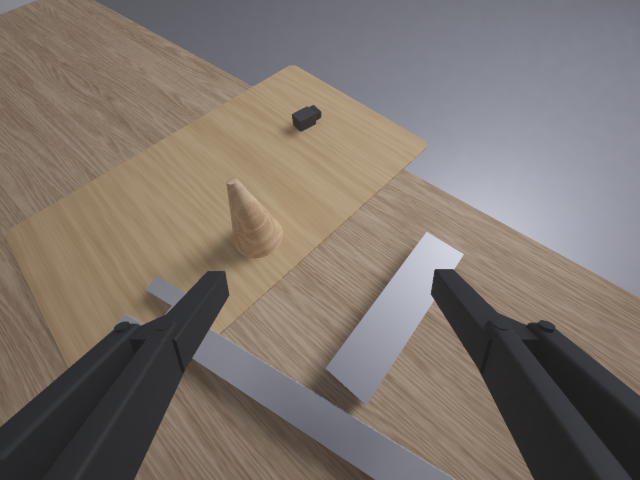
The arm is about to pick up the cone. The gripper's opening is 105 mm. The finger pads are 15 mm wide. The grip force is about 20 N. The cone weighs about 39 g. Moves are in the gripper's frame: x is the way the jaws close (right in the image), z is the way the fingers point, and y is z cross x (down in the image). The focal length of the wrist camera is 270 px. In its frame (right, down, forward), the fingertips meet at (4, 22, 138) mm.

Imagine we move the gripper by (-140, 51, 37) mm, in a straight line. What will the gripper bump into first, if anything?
Nothing

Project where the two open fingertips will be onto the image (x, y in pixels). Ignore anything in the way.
(66, 318) and (207, 318)

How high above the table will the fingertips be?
44 mm

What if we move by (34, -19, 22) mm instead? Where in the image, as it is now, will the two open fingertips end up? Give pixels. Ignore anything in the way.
(295, 233) and (485, 231)

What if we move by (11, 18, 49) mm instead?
(269, 269) and (419, 268)
